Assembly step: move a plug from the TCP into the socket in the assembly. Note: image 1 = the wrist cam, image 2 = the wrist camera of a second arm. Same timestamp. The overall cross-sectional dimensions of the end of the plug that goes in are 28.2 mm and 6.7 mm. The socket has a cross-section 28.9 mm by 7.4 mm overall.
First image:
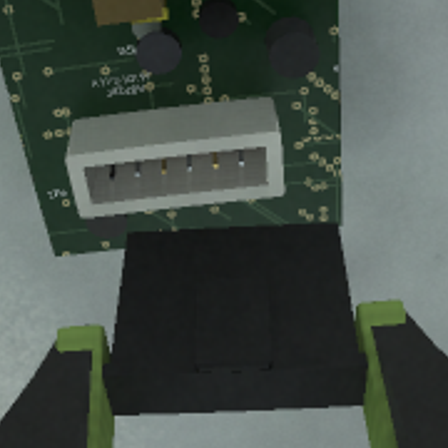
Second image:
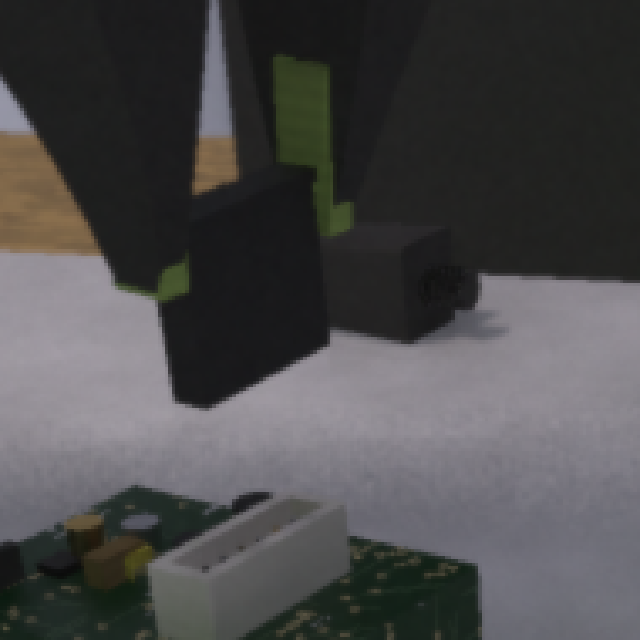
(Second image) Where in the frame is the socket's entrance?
(248, 532)
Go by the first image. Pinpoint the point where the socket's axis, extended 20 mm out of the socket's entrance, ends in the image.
(177, 256)
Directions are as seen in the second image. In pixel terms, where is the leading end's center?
(254, 374)
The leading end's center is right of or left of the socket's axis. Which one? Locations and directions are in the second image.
right
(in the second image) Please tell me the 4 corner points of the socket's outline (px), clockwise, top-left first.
(168, 562), (289, 496), (325, 504), (205, 571)
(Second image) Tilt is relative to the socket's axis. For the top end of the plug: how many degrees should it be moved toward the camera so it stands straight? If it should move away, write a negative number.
-2.9°
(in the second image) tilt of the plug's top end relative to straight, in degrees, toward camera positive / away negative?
+2.9°
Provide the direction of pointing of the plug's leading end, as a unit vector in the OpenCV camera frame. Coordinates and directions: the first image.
[0.00, -0.70, 0.72]
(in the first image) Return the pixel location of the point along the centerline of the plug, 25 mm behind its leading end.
(235, 387)
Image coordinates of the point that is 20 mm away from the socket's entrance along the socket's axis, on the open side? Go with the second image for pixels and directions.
(232, 403)
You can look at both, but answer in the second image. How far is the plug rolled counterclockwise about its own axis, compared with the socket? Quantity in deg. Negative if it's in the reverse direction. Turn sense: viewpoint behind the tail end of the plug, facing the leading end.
-1.9
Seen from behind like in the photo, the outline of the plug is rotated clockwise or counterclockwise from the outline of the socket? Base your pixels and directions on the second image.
clockwise
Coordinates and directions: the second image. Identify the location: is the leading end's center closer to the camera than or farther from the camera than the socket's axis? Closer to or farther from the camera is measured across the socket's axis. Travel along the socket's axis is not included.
farther
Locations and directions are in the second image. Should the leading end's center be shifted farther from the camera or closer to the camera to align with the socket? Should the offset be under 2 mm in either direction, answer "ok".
closer
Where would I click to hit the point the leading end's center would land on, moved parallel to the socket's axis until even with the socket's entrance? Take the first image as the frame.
(225, 158)
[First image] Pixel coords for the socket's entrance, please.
(176, 175)
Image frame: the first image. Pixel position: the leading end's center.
(233, 244)
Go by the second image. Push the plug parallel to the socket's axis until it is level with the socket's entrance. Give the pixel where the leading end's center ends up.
(270, 511)
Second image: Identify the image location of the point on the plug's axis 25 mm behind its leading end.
(230, 199)
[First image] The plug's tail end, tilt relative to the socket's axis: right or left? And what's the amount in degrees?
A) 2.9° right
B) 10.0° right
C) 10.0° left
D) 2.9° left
D
